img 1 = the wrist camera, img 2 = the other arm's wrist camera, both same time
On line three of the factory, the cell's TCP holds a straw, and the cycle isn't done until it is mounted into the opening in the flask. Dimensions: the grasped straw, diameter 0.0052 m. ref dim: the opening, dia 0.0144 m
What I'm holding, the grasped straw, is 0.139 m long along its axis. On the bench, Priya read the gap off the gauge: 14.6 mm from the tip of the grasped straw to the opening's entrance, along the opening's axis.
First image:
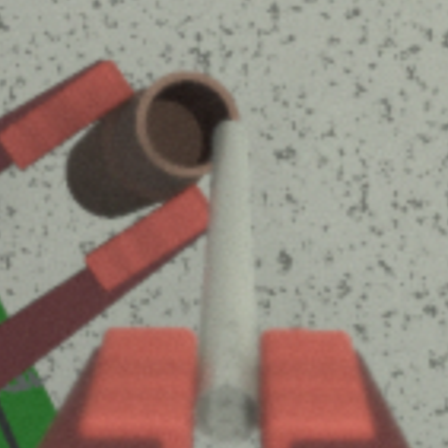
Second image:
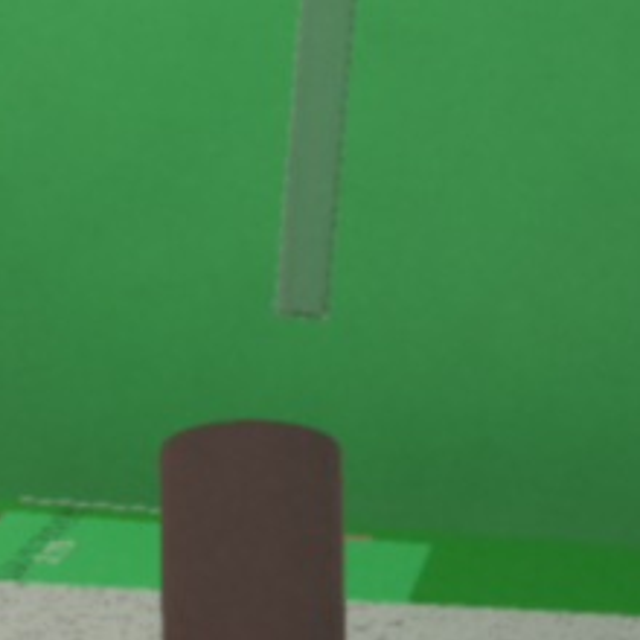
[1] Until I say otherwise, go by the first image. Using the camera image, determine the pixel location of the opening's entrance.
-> (188, 123)
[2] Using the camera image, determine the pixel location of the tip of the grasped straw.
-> (230, 136)
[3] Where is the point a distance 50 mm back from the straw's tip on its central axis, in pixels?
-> (229, 197)
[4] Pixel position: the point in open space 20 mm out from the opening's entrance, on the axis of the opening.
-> (209, 110)
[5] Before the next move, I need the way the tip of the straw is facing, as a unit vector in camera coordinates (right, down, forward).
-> [-0.08, -0.31, 0.95]
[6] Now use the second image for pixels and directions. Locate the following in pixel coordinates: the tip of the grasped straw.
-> (301, 313)
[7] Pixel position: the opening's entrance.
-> (250, 453)
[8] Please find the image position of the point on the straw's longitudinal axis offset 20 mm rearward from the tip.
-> (320, 94)
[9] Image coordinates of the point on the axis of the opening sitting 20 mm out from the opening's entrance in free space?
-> (247, 252)
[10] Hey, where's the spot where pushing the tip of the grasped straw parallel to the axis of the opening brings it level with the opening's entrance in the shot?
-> (304, 459)
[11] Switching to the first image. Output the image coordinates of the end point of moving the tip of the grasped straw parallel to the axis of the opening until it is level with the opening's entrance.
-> (214, 144)
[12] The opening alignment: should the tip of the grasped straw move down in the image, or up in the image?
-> up
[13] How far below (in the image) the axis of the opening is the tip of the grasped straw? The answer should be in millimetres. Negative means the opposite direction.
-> +3.3
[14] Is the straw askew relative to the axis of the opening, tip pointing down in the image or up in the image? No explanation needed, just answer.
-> up
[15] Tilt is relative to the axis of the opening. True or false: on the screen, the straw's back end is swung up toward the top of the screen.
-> False
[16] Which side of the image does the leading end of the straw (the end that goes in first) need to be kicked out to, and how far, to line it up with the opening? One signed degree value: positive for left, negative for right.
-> 10.3°
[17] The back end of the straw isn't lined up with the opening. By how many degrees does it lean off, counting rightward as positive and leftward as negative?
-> -10.3°
